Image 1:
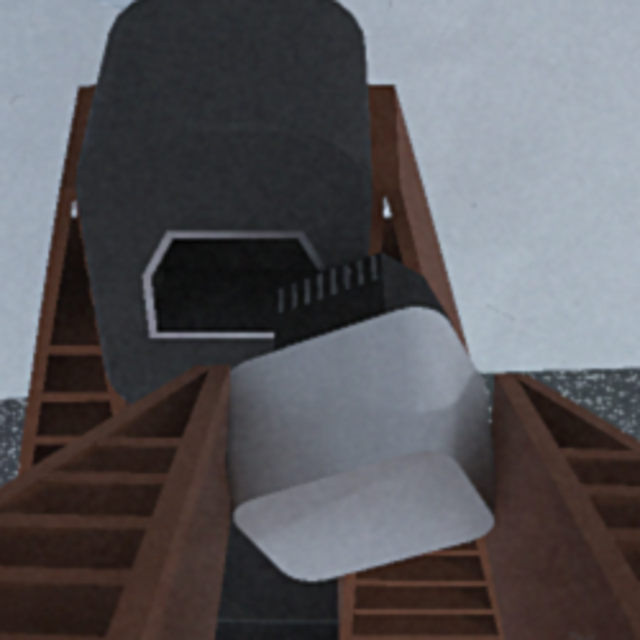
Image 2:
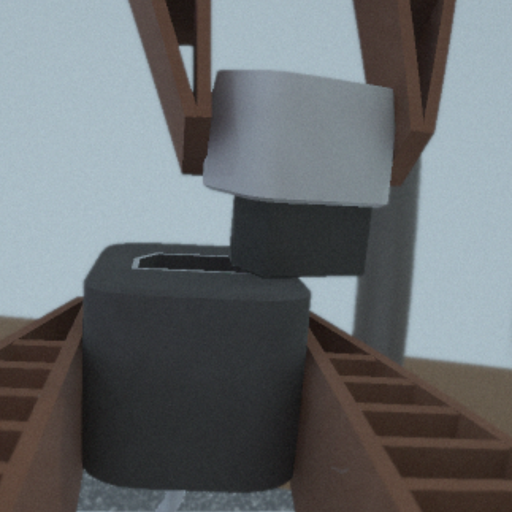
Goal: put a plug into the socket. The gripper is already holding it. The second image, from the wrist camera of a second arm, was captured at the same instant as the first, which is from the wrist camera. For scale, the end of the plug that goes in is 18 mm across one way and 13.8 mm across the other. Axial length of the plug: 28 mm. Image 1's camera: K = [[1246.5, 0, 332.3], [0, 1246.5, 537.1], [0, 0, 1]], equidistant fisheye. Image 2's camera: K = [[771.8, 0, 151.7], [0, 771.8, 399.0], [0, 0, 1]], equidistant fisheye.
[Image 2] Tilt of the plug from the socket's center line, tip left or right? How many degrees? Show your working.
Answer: Tip at (288, 267)
20 mm back along its center line: (301, 132)
If it were straight, that would be at (297, 132)
The difference has a component of 4.0 px right
At about 6.91 px/mm, that's 4.0 / 6.91 = 0.6 mm
Its back end leans asin(0.6 / 20) = 2° that way, so its tip points left
=> Left, 2°

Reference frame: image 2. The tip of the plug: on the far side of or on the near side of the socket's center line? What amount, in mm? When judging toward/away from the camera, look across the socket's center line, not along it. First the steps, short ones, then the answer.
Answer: Image 2: tip at (288, 267), socket at (201, 263)
Image 1: tip at (353, 308), socket at (237, 286)
Let g be the gap along the axis, d the offset away from image 2's camera, and s the offset to the right in image 2
s ≈ 12.9 mm
In image 2 it looks 0.2 mm out along the axis: 0.99 g + 0.15 d - 0.01 s = 0.2
In image 1 it looks 1.5 mm out along the axis: 0.7 g - 0.72 d + 0.02 s = 1.5
Solving: g = 0.5 mm, d = -1.2 mm
=> Near side, 1.2 mm

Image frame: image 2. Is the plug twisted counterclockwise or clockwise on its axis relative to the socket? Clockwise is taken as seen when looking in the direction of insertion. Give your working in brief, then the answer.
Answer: Across its tip, its midline runs from (236, 268) to (335, 266)
Matched to the socket, that would run from (228, 262) to (346, 272)
So it's rolled about 27° counterclockwise
=> Counterclockwise

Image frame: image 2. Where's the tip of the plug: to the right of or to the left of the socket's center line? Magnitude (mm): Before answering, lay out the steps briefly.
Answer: Tip at (288, 267), socket at (201, 263)
Gap along the axis ≈ 0.5 mm
Pushed straight in, it lands at (287, 270)
Its miss has a component of 86.4 px right
Scale that way ≈ 6.69 px/mm
Offset = 86.4 / 6.69 = 12.9 mm
=> Right, 12.9 mm

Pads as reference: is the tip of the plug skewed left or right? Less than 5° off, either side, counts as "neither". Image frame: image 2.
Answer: neither
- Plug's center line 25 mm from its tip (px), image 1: (363, 495)
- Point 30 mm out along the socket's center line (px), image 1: (224, 510)
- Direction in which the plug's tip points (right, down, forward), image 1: [-0.03, -0.85, 0.53]
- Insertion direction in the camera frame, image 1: [-0.01, -0.83, 0.56]
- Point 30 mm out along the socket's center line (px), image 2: (211, 63)
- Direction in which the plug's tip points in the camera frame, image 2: [-0.06, 0.93, 0.36]
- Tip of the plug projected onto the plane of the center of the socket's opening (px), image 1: (353, 304)
